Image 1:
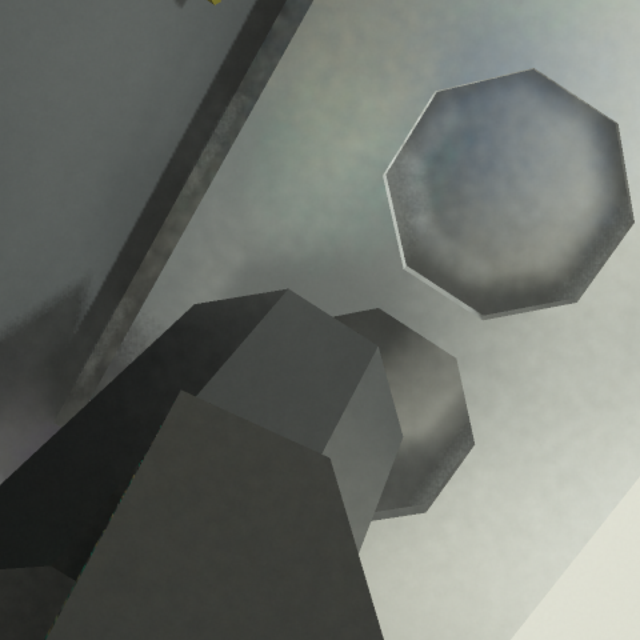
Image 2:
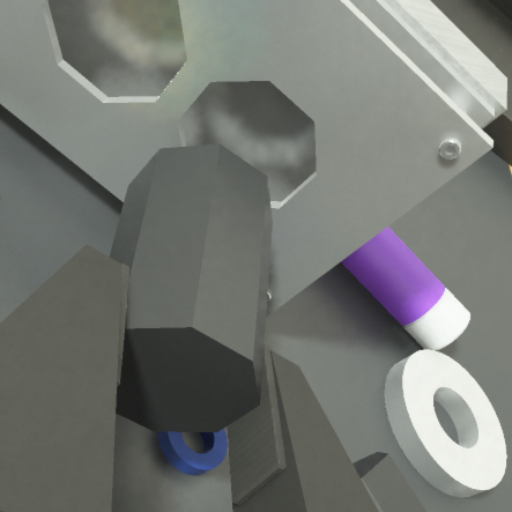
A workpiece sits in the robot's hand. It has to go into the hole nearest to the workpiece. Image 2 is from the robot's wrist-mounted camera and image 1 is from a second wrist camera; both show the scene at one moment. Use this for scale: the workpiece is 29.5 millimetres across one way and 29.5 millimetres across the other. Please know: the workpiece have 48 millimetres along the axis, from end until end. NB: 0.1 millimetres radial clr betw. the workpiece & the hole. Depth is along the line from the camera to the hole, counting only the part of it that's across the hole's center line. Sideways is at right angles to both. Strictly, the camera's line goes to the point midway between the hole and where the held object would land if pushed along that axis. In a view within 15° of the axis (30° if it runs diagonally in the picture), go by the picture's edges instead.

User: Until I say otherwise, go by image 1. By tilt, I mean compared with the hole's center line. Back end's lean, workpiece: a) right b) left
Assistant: b
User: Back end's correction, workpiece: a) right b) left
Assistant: a
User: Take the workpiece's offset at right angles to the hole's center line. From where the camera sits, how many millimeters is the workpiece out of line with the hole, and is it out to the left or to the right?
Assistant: 8 mm, to the left
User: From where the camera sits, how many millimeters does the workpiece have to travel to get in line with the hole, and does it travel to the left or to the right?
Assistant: 8 mm, to the right
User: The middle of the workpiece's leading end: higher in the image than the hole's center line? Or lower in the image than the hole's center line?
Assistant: higher
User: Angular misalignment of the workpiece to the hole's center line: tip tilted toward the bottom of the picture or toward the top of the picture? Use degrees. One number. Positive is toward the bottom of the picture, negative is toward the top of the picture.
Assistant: -11
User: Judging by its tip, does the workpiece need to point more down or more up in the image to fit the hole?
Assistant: down
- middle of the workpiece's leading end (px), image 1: (277, 406)
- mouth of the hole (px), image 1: (359, 420)
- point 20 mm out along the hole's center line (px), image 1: (330, 479)
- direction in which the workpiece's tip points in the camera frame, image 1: [0.20, -0.40, 0.89]
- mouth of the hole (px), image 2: (246, 148)
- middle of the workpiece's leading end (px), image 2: (201, 204)
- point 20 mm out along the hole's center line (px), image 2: (221, 198)
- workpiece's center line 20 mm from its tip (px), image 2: (190, 270)
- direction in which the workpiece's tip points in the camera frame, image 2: [0.12, -0.77, 0.63]
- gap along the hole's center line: 12 mm
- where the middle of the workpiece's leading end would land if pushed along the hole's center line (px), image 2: (216, 174)
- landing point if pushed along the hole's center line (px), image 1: (300, 377)
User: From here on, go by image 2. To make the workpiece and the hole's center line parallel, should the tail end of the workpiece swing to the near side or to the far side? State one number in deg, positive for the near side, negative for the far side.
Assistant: 1
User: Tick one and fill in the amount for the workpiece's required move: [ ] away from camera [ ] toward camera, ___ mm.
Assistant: Toward camera, 9 mm
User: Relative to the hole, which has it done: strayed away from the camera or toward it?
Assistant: away
